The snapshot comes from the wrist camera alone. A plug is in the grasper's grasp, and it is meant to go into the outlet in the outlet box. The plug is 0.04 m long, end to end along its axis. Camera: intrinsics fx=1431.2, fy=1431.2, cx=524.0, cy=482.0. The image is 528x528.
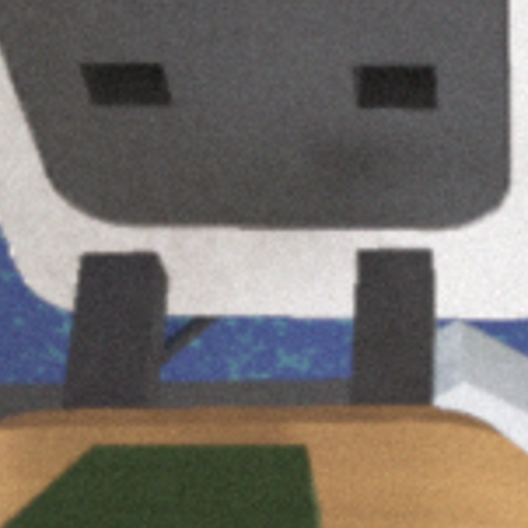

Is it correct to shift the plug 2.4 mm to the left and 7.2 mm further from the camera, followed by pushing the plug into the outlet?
No. That move goes the wrong way. Swing the plug's back end 5 deg to the left and 11 deg nearer to the camera, pivoting on its leading end. Shift the plug 2.4 mm to the left and 7.2 mm nearer to the camera. Then push it straight in.
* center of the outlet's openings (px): [261, 86]
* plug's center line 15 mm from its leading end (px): [250, 426]
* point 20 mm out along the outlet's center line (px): [228, 265]
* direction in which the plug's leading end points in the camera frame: [-0.02, -0.92, 0.39]
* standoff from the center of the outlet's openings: 12.0 mm
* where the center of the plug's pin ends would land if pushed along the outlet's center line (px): [278, 156]
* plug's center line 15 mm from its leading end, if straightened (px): [237, 404]
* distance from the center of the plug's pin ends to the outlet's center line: 7.6 mm
